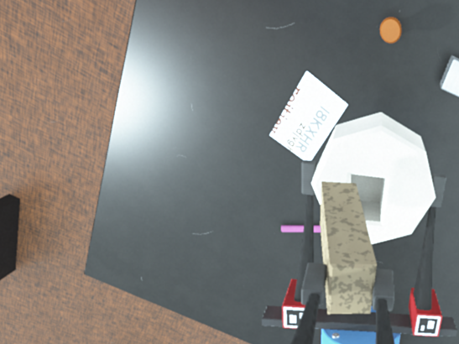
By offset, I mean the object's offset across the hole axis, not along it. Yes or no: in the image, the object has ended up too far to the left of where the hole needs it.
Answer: Yes

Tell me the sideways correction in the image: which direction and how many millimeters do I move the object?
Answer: Right, 14.6 mm

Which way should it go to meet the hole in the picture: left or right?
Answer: Right

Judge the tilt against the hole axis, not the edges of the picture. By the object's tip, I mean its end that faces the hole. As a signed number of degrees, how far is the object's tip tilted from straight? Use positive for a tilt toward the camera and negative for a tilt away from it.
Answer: +2°

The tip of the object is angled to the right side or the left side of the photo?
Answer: It is angled to the left side.

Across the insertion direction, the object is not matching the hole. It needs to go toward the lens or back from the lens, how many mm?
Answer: Back from the lens, 1.6 mm.

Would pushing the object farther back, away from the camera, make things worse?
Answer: No
